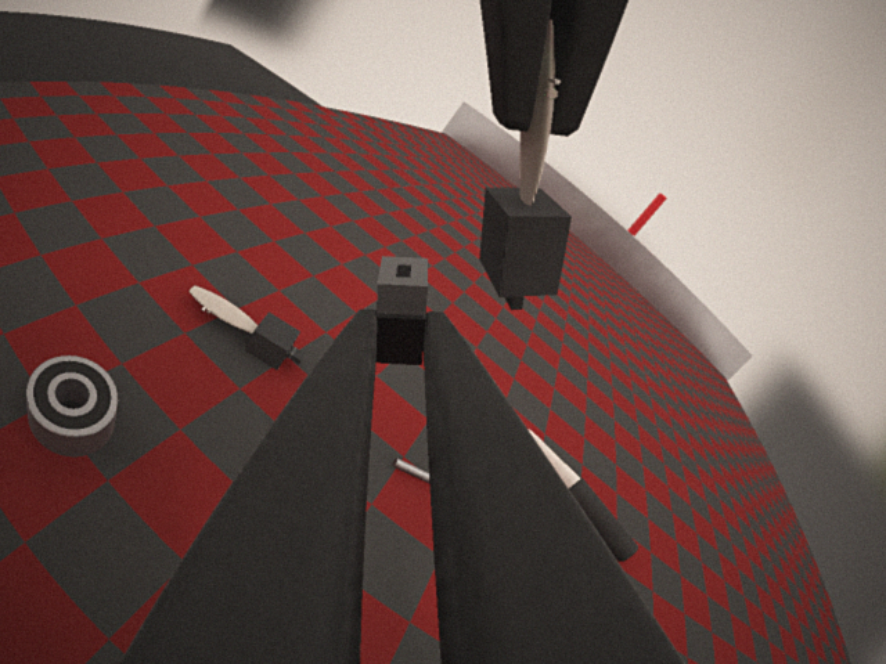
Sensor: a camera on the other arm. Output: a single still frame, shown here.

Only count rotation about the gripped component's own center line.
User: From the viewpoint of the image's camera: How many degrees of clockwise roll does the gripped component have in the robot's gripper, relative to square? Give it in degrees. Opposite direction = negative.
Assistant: -4
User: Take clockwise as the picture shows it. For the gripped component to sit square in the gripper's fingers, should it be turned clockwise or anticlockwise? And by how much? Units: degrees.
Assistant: clockwise, 4°
